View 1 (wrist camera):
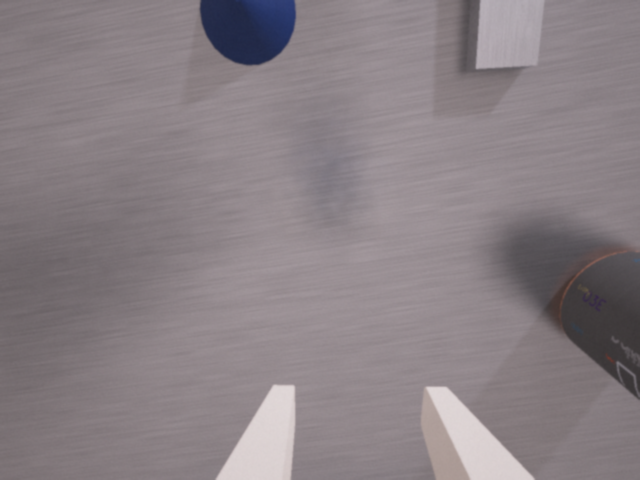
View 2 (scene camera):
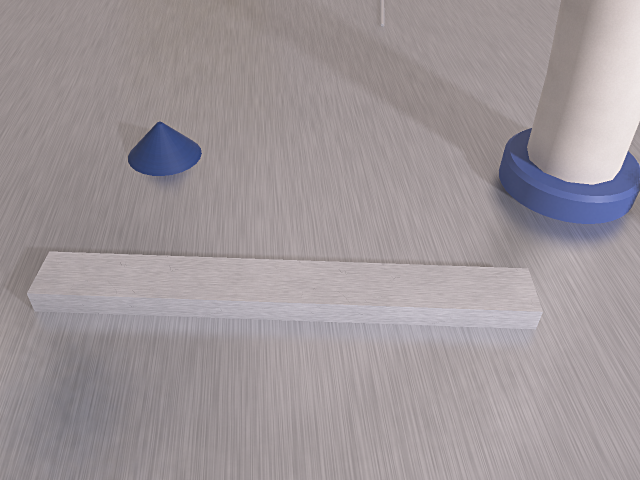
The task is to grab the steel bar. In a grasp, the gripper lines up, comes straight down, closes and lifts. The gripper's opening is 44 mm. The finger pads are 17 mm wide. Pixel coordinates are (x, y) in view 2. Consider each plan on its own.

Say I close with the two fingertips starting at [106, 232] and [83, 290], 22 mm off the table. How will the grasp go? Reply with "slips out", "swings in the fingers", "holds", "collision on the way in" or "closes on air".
closes on air

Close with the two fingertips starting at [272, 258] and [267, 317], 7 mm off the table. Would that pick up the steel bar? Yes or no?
Yes

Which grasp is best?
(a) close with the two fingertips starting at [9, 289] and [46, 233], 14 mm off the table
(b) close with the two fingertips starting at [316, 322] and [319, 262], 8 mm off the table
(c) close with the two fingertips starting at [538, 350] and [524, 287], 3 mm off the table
(b)
